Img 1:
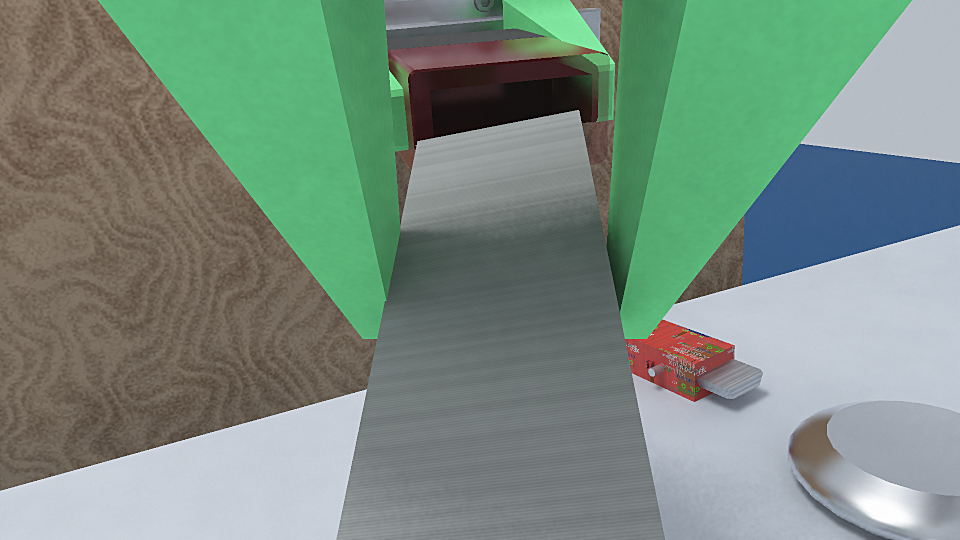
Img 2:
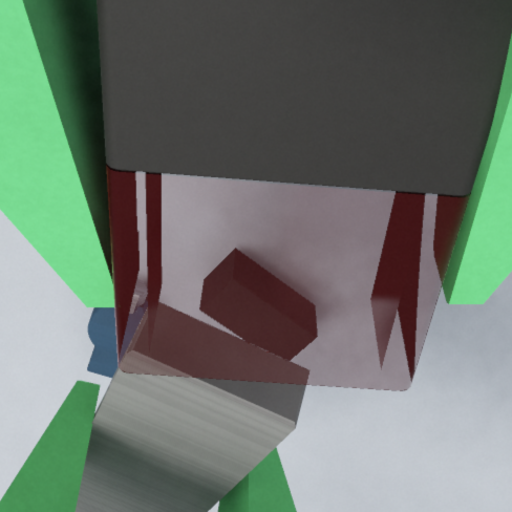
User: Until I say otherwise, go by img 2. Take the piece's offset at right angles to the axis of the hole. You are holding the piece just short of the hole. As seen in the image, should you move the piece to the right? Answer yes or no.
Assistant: Yes

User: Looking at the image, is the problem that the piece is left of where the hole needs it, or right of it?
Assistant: It's left of it.

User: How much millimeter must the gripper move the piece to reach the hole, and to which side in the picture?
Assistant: 5.5 mm to the right

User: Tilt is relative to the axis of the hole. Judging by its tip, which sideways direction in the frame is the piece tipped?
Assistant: Right

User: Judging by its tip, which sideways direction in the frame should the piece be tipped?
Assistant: Left

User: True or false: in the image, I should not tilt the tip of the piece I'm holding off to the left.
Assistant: False

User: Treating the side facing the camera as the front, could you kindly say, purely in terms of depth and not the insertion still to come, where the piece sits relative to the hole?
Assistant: Behind it

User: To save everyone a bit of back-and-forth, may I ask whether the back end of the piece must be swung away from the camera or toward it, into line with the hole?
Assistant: Toward

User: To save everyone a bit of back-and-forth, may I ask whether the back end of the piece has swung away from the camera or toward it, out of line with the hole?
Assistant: Away
